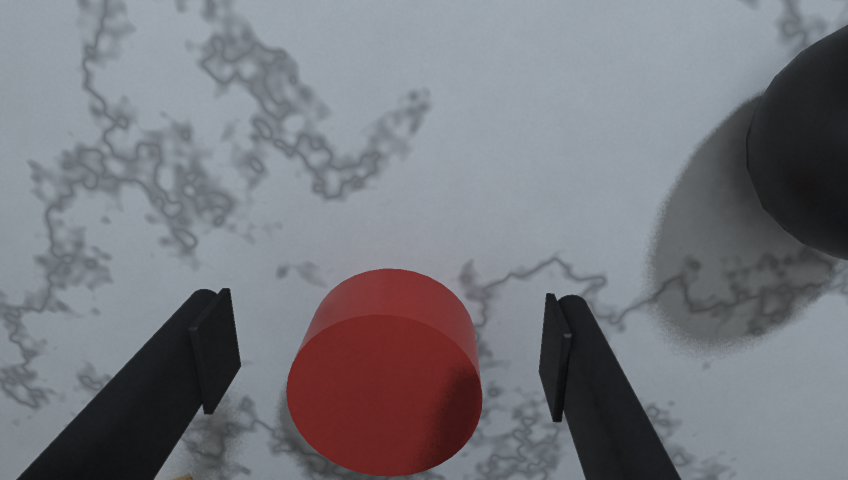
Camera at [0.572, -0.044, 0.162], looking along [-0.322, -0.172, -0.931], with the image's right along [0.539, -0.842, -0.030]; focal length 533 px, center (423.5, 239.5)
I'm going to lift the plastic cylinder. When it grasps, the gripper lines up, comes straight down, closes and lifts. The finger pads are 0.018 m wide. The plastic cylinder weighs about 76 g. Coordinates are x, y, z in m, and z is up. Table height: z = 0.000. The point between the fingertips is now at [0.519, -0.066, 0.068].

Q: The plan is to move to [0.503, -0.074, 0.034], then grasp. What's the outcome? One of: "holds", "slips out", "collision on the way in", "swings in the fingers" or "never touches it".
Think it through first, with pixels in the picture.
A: Open fingertips: [285, 320] and [509, 324]
Their height above the table: 0.034 m
Way in: clear.
Between the pads: nothing. They close 0.003 m short of it.
Answer: never touches it
